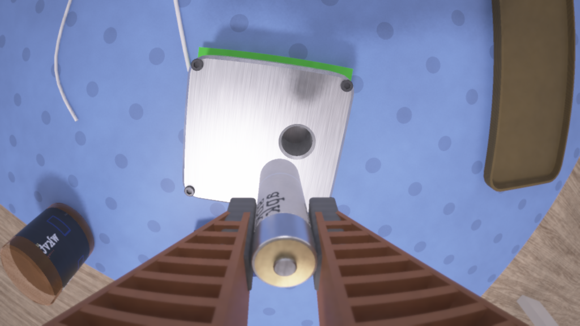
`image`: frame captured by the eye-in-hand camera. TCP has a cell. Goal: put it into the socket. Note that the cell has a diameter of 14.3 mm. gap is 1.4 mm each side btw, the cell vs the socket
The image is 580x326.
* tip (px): (279, 176)
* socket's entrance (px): (297, 142)
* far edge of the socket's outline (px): (298, 157)
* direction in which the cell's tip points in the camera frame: [-0.05, -0.34, 0.94]
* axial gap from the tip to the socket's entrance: 53 mm
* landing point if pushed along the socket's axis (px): (280, 137)
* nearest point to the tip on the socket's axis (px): (303, 182)
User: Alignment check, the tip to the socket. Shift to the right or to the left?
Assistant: right
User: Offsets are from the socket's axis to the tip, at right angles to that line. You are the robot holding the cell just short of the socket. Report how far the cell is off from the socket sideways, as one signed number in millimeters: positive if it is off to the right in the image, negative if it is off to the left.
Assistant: -9 mm
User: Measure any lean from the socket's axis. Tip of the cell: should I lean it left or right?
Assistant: Right.
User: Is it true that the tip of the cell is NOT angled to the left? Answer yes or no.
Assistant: no
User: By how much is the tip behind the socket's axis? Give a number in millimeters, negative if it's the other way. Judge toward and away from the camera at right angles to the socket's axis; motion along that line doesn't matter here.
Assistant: -3
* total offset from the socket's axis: 9 mm
